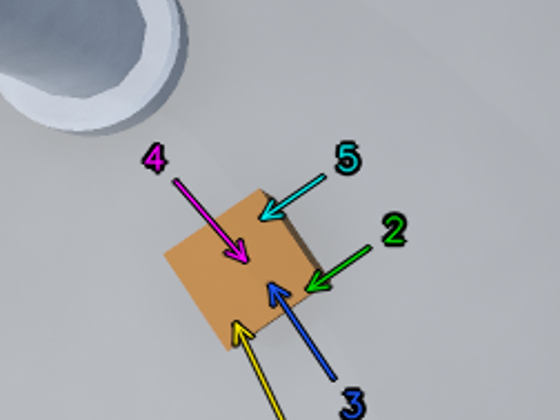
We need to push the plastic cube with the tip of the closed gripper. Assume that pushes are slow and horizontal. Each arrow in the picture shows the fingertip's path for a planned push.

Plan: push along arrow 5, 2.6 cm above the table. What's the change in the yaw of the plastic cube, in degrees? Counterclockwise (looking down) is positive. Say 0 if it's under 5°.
25
